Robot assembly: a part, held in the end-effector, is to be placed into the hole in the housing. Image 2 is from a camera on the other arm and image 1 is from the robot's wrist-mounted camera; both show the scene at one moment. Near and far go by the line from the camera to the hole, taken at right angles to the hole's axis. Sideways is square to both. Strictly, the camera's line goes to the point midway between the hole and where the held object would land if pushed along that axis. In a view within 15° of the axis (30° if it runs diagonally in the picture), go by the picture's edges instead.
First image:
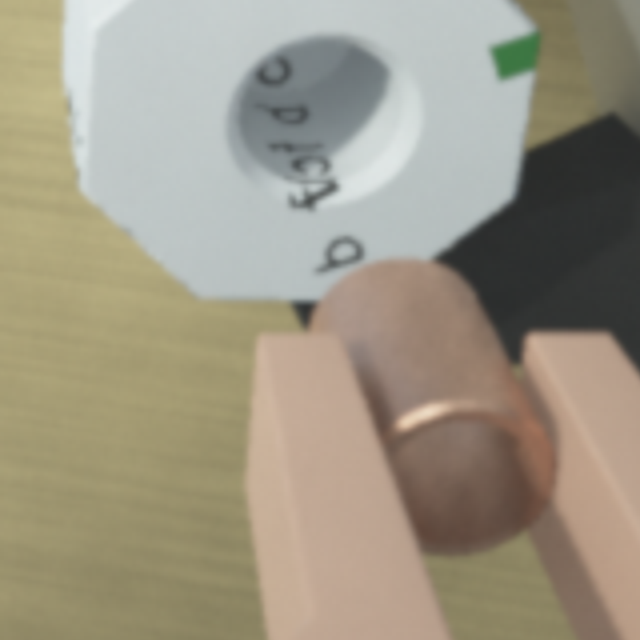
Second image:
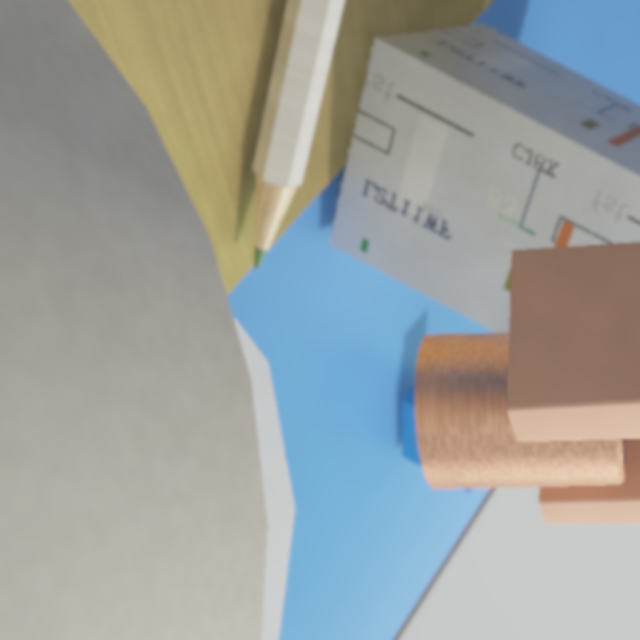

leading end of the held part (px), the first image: x=395, y=329
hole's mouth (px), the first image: x=323, y=121
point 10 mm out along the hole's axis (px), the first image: x=348, y=176
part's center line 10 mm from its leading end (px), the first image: x=428, y=409
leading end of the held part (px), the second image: x=433, y=412
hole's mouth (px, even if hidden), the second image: x=197, y=500
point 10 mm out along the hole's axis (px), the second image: x=304, y=497
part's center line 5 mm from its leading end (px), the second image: x=485, y=410
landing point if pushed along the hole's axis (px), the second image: x=201, y=417
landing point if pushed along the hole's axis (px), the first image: x=335, y=189
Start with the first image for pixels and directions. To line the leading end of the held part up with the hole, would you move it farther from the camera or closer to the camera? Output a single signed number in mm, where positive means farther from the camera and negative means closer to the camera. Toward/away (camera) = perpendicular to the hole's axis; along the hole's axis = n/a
-8
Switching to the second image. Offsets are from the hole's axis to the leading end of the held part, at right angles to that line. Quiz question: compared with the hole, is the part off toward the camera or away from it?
Away from it
